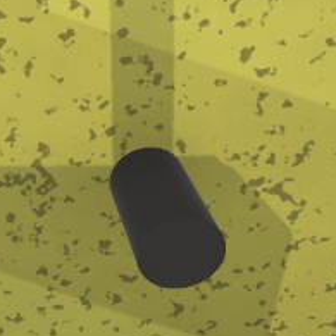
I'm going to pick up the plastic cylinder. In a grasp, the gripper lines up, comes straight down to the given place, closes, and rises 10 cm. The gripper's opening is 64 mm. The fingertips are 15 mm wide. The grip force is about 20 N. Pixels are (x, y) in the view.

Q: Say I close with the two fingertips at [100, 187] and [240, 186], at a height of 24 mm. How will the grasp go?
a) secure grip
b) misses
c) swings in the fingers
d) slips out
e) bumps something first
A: a
